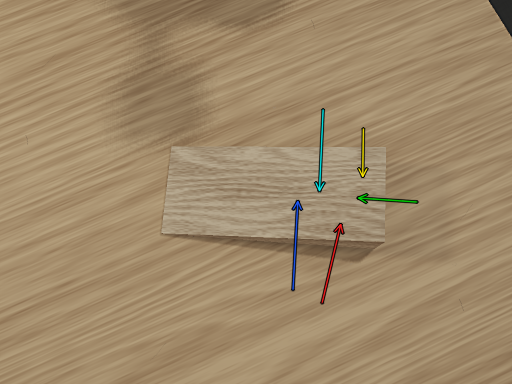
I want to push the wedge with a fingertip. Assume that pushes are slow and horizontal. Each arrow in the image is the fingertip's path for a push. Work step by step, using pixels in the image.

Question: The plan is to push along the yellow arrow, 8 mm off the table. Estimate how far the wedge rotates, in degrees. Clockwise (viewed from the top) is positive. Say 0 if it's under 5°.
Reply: Center of mass: (299, 195)
Path: (363, 128) to (362, 176)
Looking along the push, its line passes 35 mm left of the center of mass.
Pushing on the left turns it clockwise.
Answer: 13
